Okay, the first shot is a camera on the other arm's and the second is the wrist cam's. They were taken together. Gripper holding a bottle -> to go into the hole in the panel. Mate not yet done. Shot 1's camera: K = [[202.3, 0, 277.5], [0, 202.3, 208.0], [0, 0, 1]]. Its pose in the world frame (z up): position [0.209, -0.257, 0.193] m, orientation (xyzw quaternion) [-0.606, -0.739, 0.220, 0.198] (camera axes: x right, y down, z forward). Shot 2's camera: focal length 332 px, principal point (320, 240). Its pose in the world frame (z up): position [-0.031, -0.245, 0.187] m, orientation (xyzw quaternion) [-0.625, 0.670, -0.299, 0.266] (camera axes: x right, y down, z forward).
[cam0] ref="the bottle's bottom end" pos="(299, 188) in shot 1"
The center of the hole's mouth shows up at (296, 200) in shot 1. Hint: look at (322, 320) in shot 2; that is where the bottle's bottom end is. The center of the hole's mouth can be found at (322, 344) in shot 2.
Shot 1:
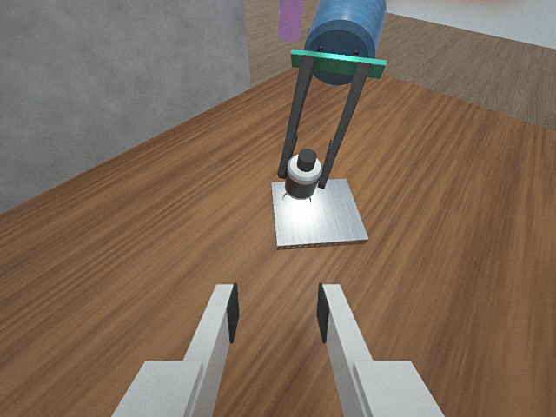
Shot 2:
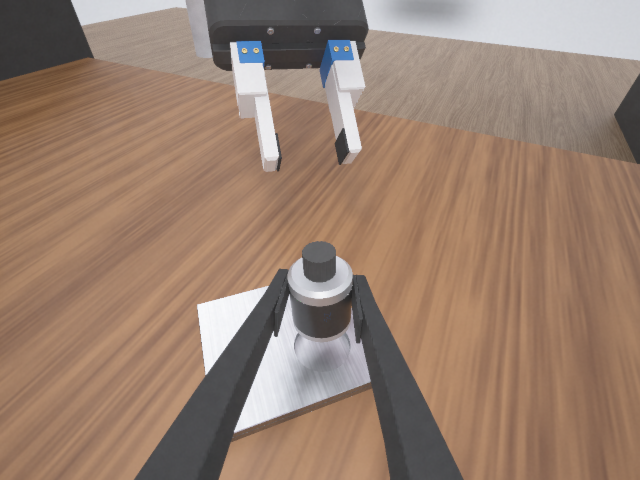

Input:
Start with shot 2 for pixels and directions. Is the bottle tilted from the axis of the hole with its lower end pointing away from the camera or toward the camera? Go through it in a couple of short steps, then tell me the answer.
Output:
If it were straight, the bottle would be seen about 34° from end-on
It's seen about 39° from end-on
Its back end leans 39 - 34 = 5° away from the camera, so its lower end points toward the camera
Final answer: Toward
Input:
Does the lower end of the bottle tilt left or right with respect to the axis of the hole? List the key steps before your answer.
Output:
Lower end at (322, 320)
30 mm back along its center line: (320, 280)
If it were straight, that would be at (323, 284)
The difference has a component of 3.4 px left
At about 2.07 px/mm, that's 3.4 / 2.07 = 1.6 mm
Its back end leans asin(1.6 / 30) = 3° that way, so its lower end points right
Final answer: Right
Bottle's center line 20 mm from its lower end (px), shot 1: (302, 176)
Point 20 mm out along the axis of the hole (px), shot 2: (323, 325)
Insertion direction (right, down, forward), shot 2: [-0.02, 0.73, 0.68]
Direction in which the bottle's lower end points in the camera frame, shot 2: [0.03, 0.79, 0.61]
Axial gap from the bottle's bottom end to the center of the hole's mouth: 22.8 mm
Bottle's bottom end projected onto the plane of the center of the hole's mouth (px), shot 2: (321, 342)
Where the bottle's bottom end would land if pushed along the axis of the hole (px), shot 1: (297, 201)
